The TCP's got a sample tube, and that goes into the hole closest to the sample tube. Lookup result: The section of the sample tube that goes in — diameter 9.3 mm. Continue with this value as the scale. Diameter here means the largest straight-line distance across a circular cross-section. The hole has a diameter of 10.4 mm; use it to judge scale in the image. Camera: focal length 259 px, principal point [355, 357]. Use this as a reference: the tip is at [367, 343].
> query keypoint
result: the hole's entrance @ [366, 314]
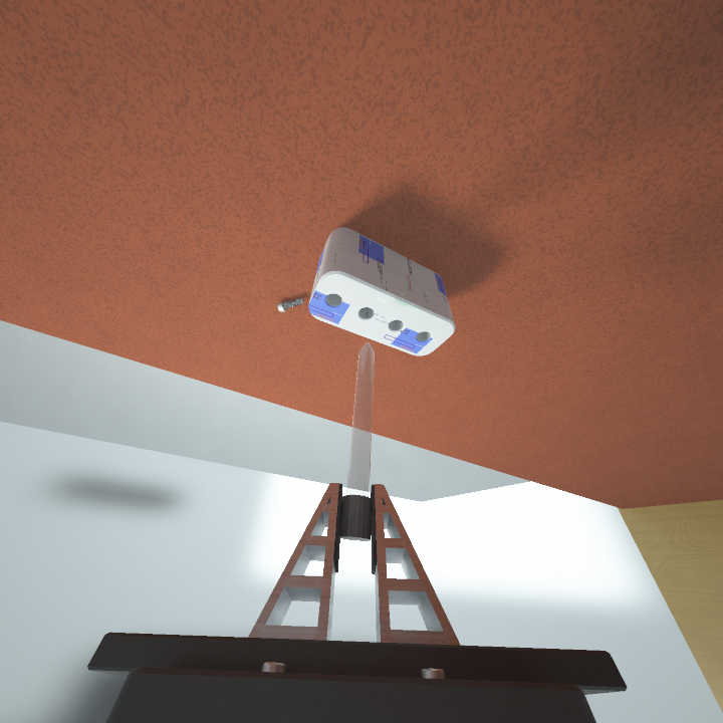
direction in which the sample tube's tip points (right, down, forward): [0.08, -0.76, 0.64]
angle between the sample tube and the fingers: 14 degrees
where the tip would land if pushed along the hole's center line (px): [367, 315]
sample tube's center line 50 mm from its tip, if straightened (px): [366, 419]
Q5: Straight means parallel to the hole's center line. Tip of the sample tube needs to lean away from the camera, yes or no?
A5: No
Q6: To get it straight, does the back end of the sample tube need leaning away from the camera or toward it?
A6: Away from the camera
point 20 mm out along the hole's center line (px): [365, 335]
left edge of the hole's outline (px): [358, 313]
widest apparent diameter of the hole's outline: 15 px
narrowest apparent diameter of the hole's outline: 12 px
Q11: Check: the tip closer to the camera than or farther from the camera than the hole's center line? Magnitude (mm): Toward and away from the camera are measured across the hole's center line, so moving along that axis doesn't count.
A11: farther, 1.0 mm
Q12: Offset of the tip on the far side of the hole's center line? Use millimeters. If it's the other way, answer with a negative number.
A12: 1.0
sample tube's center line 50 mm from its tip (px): [362, 418]
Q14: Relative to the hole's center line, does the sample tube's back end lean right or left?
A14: left
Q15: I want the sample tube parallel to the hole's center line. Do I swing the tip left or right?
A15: left
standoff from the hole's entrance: 25.2 mm
